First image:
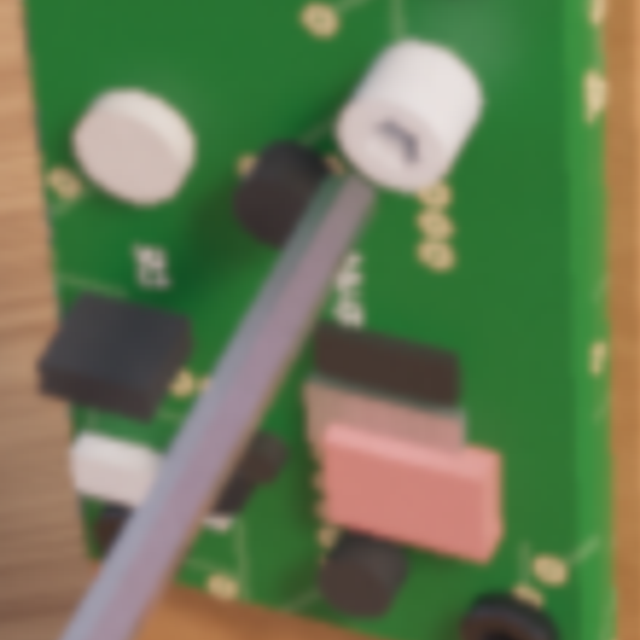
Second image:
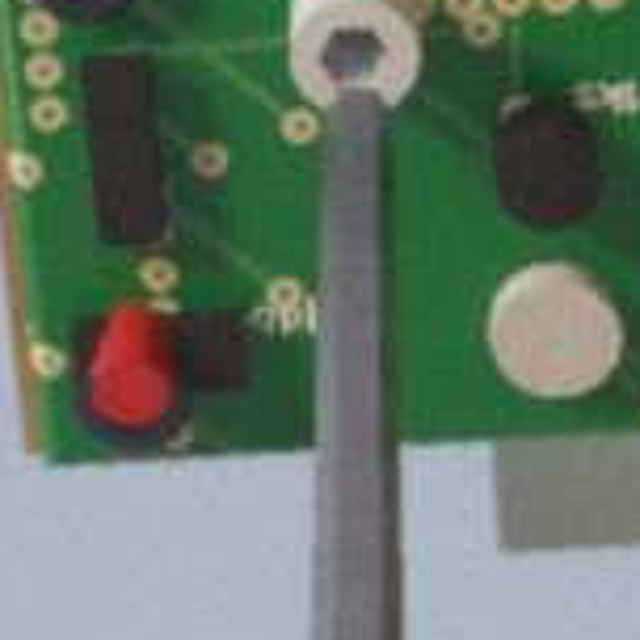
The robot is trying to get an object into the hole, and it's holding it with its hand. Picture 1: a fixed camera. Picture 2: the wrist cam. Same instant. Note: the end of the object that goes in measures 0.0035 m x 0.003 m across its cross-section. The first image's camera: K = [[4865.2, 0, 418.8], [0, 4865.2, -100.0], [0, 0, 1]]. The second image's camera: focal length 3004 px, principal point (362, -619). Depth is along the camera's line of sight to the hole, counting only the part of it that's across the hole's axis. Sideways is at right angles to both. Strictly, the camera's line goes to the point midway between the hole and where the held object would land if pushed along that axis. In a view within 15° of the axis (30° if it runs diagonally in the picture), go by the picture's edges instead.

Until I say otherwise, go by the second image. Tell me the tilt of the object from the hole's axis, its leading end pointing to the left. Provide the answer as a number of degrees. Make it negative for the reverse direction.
0.6

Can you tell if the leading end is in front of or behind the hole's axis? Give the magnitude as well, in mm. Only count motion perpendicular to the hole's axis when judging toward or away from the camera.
1 mm behind

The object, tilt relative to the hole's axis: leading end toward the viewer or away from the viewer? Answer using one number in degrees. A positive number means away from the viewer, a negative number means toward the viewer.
1.1
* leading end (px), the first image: (352, 192)
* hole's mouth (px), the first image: (393, 144)
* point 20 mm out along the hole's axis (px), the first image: (255, 373)
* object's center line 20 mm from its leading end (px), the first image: (217, 431)
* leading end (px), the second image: (358, 113)
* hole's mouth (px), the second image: (354, 57)
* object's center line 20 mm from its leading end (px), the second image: (358, 336)
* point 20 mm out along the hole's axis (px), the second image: (348, 273)
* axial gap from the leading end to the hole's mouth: 4 mm
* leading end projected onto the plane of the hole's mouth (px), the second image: (359, 70)
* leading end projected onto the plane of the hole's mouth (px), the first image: (381, 144)
